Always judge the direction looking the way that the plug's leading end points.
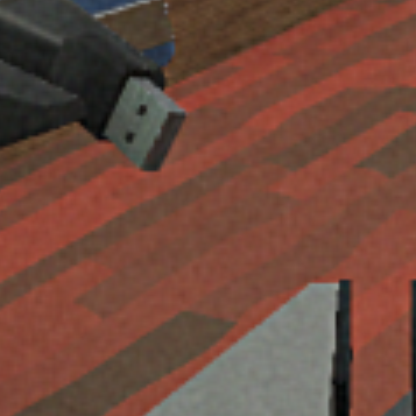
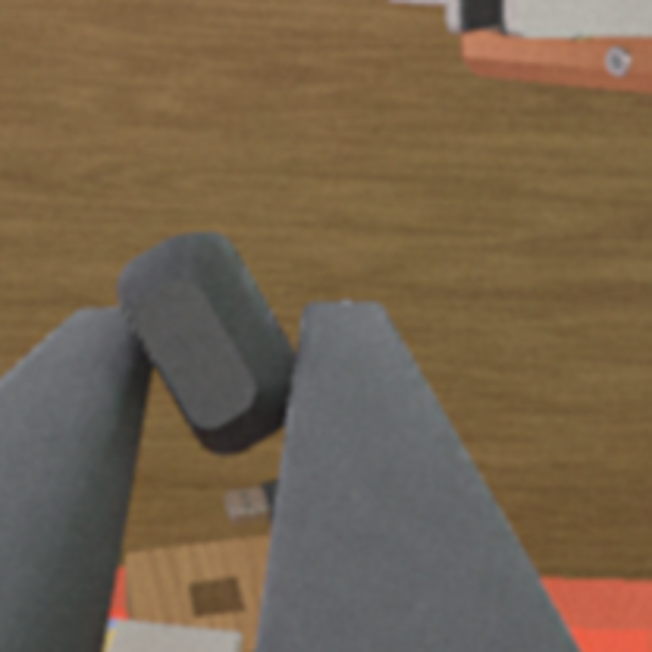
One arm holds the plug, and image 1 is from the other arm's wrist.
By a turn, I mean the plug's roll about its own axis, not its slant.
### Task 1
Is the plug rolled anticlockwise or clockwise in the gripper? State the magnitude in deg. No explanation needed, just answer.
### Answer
29.2° anticlockwise
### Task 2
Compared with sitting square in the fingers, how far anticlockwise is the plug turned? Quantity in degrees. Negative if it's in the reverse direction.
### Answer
29.2
